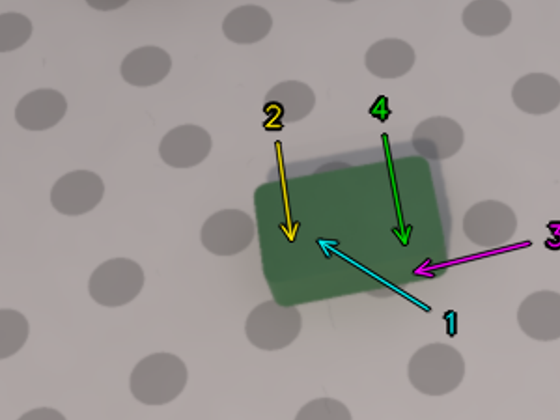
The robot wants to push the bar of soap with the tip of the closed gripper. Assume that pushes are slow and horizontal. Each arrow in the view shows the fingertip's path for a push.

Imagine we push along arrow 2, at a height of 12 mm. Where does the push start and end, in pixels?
From [277, 142] to [291, 239]

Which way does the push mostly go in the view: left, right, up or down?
down

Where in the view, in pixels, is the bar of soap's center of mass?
[351, 230]

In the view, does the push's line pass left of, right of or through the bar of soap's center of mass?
Left of it

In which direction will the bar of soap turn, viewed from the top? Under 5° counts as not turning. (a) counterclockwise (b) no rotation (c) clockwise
a
